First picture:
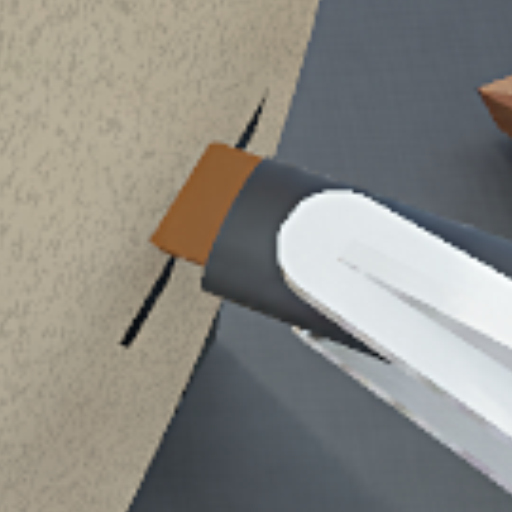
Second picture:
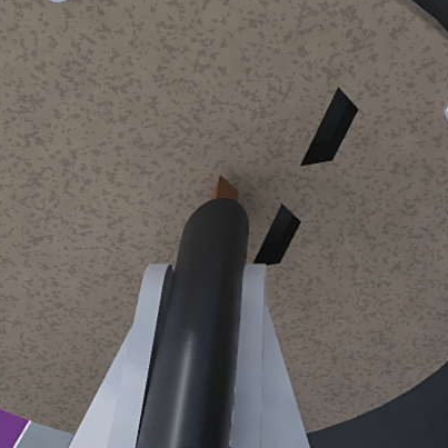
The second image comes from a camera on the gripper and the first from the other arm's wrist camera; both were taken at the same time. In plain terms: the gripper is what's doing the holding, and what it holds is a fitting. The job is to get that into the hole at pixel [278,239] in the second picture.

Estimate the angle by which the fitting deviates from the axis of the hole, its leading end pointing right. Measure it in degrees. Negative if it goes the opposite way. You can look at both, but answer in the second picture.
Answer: 2.3
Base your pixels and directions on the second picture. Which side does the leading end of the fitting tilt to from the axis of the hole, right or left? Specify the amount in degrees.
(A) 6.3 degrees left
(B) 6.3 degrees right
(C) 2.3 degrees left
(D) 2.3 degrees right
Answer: D
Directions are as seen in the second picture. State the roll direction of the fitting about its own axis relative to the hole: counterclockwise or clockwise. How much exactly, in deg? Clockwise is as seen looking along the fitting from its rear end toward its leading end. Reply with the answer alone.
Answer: 1.4 degrees counterclockwise
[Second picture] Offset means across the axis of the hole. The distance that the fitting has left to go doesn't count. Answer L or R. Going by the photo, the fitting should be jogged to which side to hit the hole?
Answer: R
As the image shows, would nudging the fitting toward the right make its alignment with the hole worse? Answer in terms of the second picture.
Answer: No
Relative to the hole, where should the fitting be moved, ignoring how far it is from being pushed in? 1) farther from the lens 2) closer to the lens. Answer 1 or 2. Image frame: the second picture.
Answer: 1
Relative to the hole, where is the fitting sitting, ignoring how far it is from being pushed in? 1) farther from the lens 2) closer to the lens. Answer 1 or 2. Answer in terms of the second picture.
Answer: 2
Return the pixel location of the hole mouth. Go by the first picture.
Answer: (151, 300)
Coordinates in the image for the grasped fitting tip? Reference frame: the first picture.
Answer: (179, 202)
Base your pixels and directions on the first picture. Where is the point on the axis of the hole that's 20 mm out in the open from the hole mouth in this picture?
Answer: (284, 353)
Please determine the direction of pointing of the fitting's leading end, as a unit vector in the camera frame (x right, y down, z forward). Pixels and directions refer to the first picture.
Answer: [-0.87, -0.37, 0.32]
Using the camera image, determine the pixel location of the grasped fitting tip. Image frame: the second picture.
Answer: (218, 208)
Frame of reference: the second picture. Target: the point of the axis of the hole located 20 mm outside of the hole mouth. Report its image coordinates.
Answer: (279, 314)
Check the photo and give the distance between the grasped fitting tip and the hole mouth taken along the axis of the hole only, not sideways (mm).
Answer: 0.7
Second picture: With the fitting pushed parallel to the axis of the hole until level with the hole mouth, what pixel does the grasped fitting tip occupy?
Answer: (219, 206)
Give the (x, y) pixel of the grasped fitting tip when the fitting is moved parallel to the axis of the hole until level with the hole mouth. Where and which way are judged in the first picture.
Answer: (175, 200)
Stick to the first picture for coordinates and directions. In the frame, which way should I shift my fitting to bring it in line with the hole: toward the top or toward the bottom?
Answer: bottom
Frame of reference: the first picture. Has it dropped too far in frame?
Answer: No
